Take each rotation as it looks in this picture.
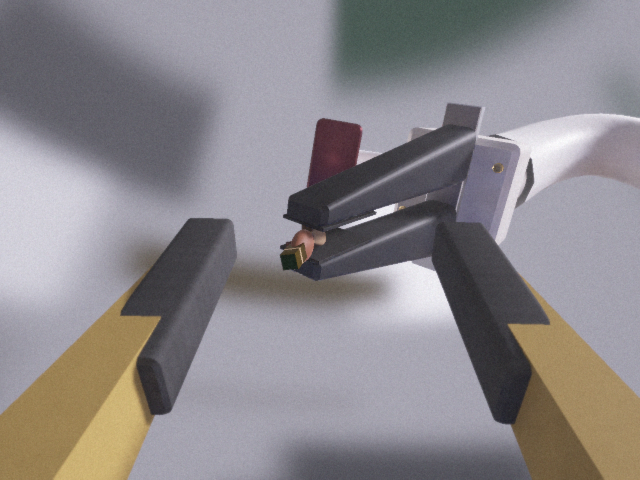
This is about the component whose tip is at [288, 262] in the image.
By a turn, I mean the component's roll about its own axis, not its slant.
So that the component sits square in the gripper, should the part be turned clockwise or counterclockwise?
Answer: Clockwise
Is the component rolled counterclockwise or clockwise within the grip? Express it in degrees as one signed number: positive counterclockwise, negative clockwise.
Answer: 19
